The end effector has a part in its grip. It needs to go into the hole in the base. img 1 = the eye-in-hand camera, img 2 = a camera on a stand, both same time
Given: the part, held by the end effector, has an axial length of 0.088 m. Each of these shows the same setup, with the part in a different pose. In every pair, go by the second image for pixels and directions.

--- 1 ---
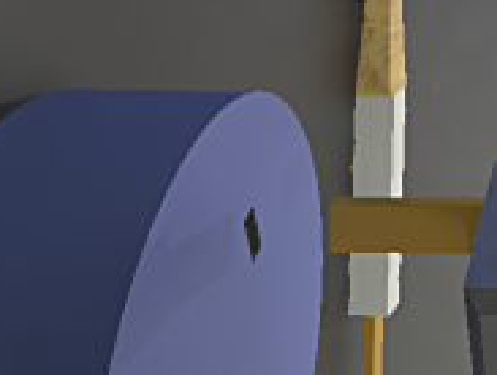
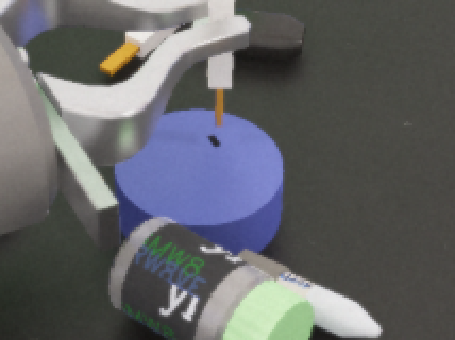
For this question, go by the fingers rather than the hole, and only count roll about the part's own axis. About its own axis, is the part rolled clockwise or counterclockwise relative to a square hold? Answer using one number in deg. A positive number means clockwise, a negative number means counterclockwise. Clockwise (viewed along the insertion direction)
23

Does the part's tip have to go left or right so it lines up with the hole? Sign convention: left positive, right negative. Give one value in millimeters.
1.3

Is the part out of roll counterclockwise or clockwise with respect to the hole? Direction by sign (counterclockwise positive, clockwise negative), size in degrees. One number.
-23

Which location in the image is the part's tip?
(218, 121)

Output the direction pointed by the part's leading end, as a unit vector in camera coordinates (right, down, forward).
[-0.07, 0.59, 0.80]

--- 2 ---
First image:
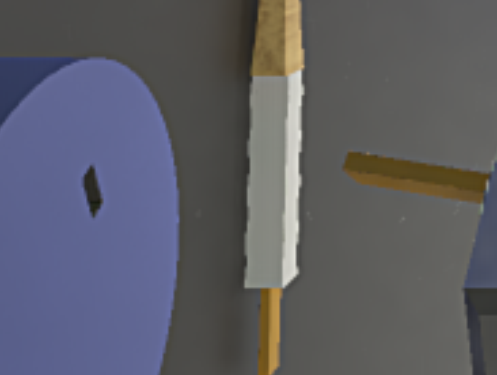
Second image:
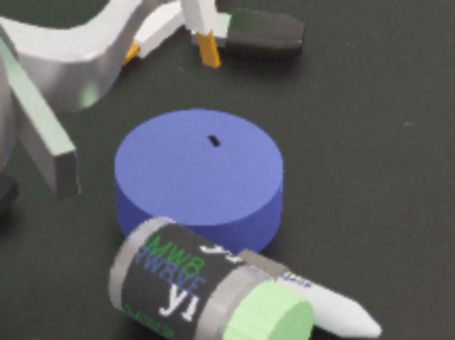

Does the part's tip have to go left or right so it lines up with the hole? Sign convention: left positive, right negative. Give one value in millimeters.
-1.0

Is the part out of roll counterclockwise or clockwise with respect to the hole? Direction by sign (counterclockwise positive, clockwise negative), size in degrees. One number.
30

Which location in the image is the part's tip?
(211, 63)

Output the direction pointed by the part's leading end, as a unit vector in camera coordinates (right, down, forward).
[0.11, 0.50, 0.86]

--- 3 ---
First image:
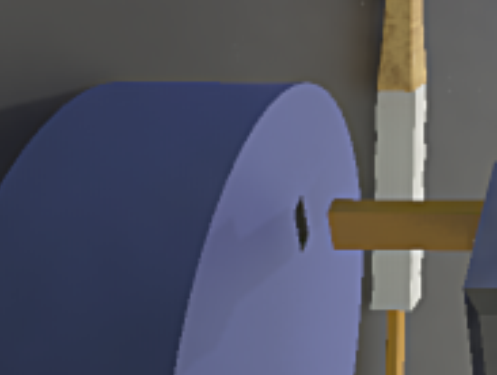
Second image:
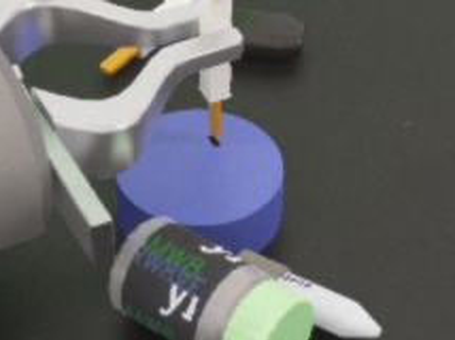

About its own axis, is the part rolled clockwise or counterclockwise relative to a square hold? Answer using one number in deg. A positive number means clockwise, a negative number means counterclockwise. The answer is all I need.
0

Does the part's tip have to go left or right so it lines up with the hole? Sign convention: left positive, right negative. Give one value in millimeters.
0.0

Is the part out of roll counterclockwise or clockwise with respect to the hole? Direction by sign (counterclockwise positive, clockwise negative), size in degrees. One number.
0

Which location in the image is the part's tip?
(214, 133)

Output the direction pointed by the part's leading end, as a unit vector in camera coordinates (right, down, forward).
[-0.06, 0.59, 0.81]

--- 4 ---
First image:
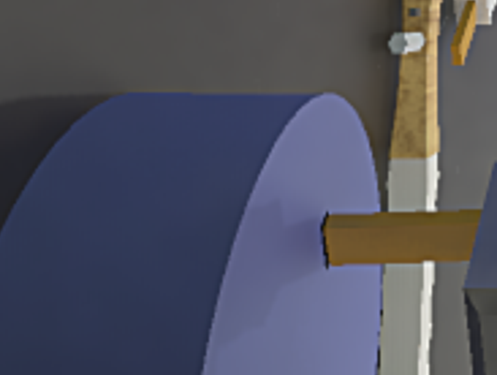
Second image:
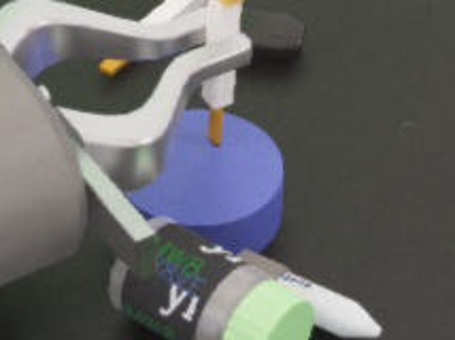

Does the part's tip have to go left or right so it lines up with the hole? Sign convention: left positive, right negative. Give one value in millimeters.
-0.1

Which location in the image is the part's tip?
(214, 140)

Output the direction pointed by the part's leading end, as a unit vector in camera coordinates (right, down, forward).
[-0.11, 0.61, 0.79]

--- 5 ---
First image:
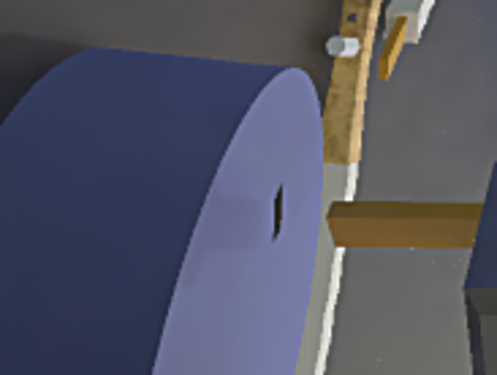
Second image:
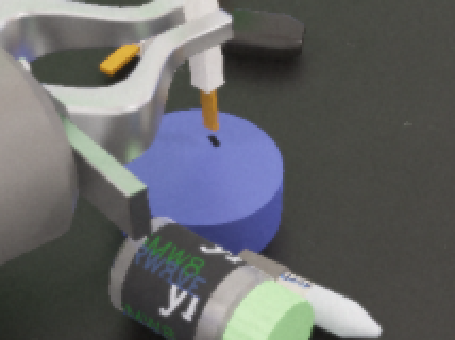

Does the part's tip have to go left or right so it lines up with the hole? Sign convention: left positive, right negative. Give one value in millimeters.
-1.0

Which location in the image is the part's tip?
(211, 127)

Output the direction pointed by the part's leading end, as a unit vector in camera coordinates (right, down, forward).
[0.02, 0.66, 0.75]

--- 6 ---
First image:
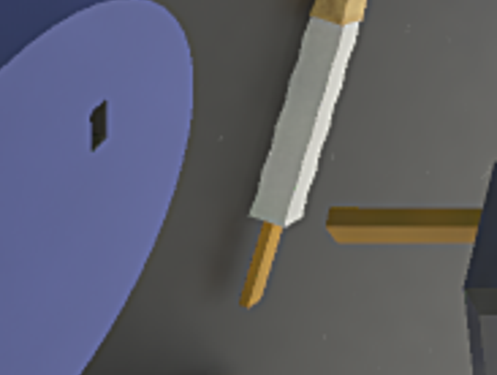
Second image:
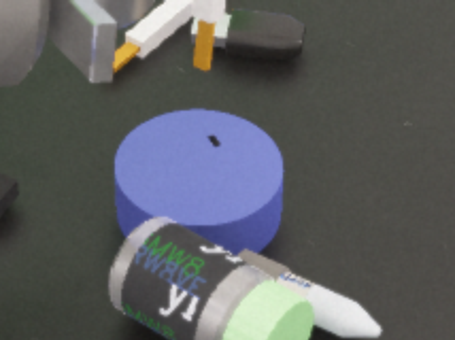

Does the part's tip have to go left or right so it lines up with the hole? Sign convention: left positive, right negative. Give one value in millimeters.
-3.9

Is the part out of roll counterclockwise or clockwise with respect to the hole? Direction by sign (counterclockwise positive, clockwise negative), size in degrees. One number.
26

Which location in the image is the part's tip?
(201, 67)

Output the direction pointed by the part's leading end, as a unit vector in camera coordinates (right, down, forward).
[-0.16, 0.78, 0.61]
